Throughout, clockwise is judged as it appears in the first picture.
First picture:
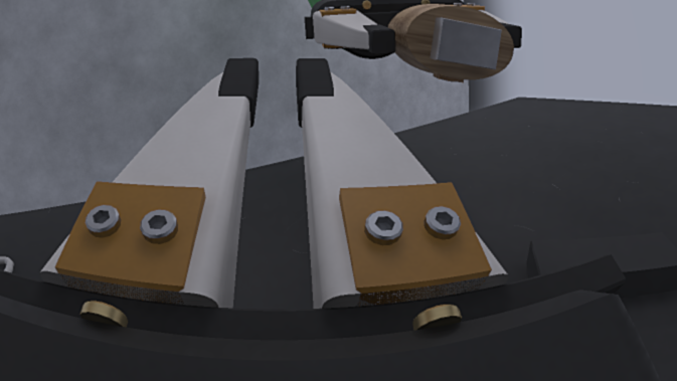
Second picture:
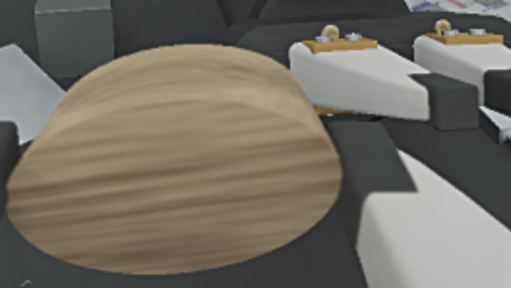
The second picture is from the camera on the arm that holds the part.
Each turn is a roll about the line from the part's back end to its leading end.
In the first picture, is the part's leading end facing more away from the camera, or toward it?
Toward
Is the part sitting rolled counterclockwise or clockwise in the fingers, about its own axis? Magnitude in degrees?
Clockwise, 11°
